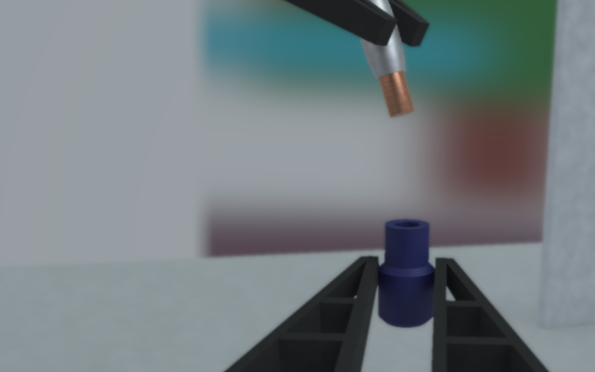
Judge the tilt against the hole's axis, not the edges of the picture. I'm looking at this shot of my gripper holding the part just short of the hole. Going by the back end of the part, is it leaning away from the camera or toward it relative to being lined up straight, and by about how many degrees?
Away from the camera, 12°

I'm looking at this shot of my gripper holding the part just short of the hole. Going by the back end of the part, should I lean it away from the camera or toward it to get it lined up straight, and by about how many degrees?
Toward the camera, 12°

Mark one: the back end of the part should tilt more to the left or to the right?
right

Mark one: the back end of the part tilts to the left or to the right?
left

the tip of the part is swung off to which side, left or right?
right

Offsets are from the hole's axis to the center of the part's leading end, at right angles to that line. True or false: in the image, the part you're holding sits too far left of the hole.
True

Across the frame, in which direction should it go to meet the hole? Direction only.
right

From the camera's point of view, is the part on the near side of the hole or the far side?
The near side.

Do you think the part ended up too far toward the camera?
Yes
